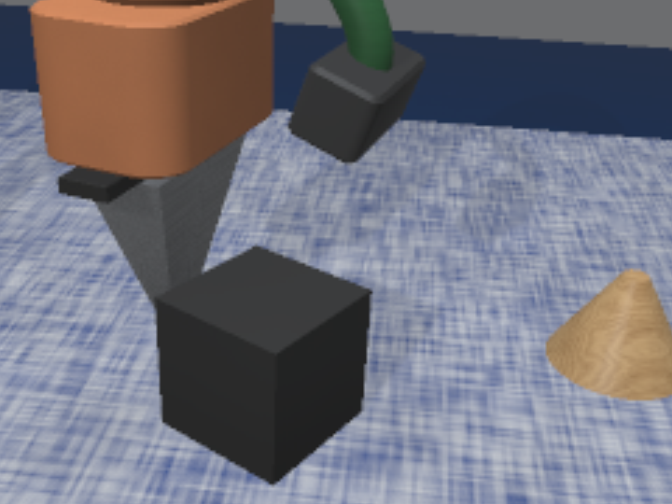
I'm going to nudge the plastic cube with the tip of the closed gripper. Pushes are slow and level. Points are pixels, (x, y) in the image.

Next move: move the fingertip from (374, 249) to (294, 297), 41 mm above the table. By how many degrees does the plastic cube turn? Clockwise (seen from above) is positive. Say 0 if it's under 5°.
0
